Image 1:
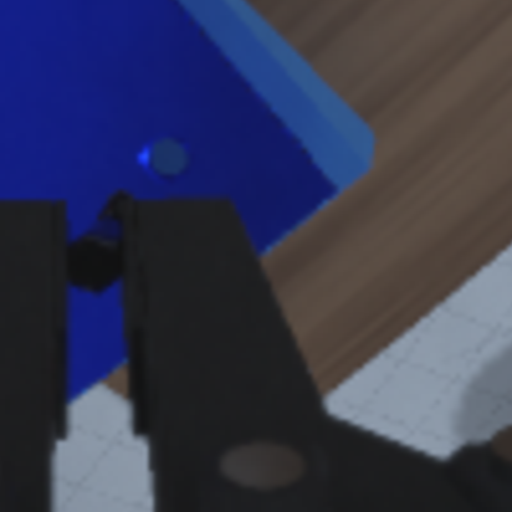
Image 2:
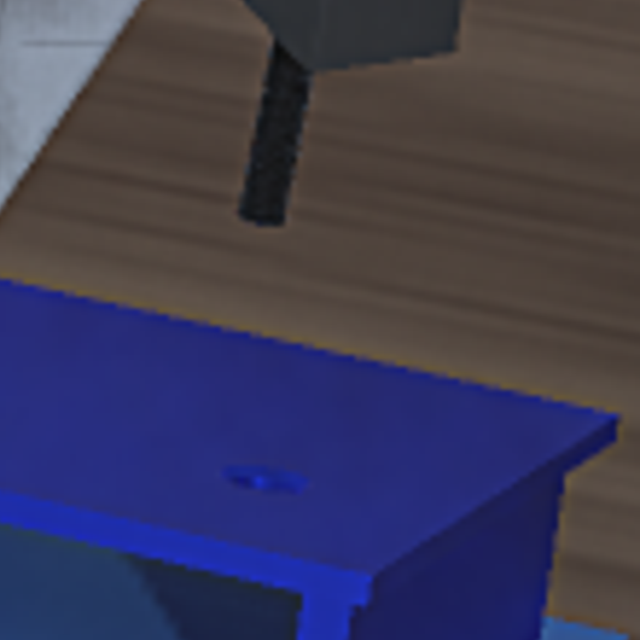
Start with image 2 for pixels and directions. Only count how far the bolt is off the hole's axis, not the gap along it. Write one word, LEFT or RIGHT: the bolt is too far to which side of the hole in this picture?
LEFT
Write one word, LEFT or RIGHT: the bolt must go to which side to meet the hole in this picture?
RIGHT
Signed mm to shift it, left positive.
-2 mm
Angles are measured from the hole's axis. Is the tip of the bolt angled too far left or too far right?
Too far left
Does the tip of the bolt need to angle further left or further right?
Further right
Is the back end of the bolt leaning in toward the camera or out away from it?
toward
